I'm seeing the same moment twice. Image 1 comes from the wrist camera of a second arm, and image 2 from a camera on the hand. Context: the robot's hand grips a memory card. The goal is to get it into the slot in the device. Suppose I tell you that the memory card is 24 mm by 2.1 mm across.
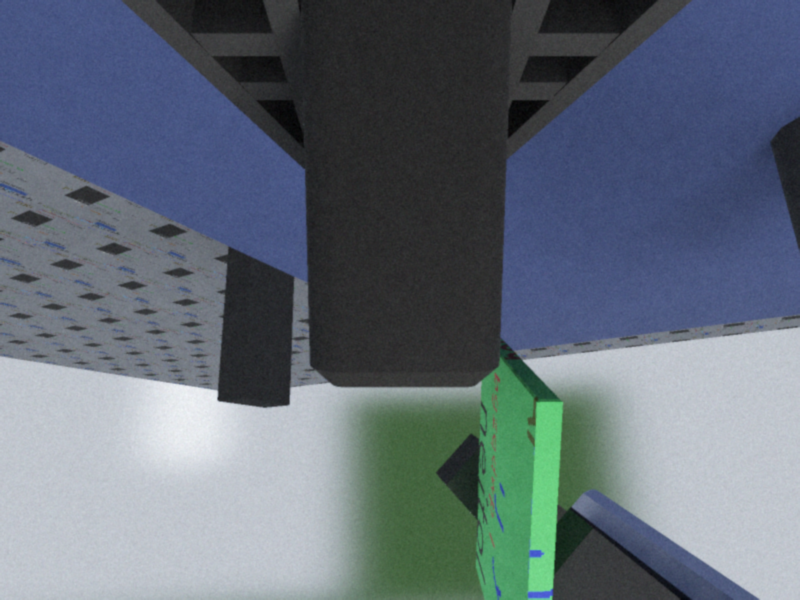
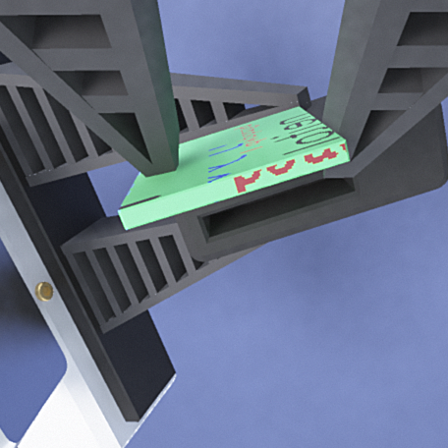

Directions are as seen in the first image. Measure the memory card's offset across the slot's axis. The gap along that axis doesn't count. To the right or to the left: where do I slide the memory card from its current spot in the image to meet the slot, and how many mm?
To the left, 14 mm
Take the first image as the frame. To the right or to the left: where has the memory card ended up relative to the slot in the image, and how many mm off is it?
To the right, 14 mm
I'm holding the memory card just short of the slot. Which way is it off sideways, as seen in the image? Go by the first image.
Right.
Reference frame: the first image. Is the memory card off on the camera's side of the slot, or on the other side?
the camera's side
